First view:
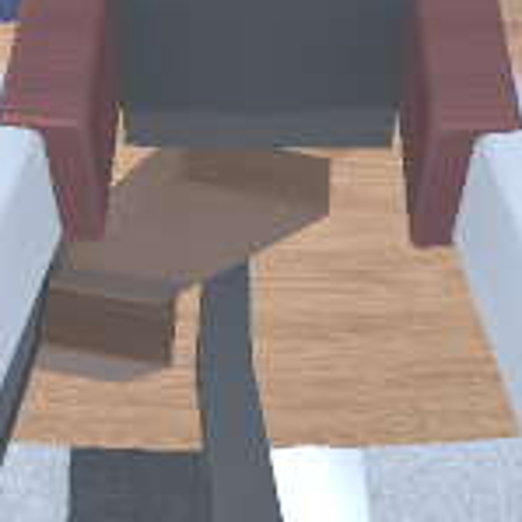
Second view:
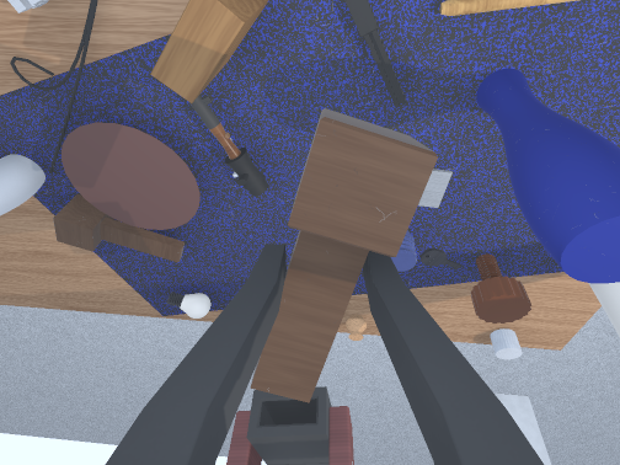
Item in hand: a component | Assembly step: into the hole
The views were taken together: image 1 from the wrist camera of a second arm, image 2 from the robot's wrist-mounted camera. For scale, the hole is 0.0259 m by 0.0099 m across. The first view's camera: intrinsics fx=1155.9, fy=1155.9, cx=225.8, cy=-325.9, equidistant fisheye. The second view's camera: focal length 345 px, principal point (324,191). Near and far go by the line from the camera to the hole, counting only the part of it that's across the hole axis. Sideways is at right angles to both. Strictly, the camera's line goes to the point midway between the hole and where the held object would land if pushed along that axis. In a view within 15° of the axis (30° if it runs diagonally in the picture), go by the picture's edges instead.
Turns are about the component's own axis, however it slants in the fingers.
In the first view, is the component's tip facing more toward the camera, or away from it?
toward
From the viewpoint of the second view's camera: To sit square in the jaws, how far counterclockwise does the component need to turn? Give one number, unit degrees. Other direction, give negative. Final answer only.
0
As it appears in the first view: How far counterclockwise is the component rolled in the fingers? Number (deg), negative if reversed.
0
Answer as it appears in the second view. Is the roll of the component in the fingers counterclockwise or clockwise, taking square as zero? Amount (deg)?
0°
